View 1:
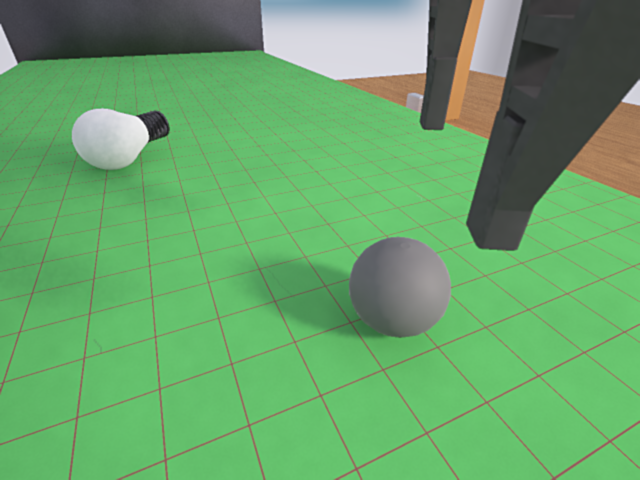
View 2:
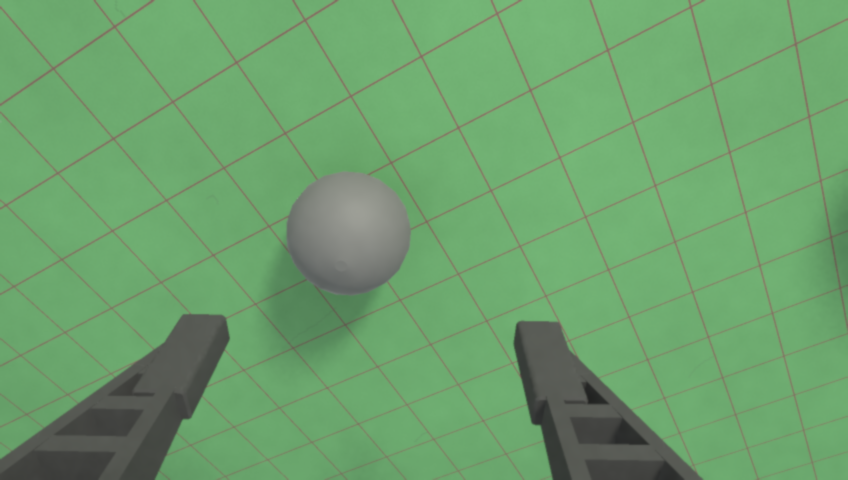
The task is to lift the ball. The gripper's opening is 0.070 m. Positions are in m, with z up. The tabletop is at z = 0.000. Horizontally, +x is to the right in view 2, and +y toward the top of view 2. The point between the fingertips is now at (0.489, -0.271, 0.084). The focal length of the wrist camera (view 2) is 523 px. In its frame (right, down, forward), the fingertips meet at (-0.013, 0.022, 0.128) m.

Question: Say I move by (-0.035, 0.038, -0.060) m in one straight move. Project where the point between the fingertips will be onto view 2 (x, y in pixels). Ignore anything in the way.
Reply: (269, 109)

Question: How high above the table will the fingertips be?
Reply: 0.024 m

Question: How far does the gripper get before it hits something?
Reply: All the way

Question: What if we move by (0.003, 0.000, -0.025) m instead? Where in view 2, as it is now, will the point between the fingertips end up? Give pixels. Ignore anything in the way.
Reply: (389, 274)

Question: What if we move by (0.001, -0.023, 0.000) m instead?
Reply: (381, 400)

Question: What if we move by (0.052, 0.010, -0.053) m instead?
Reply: (545, 201)

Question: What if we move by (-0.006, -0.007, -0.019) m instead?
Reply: (359, 309)

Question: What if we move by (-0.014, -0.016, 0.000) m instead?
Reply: (321, 377)

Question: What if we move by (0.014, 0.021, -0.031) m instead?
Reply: (427, 200)

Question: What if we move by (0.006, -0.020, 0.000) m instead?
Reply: (396, 388)
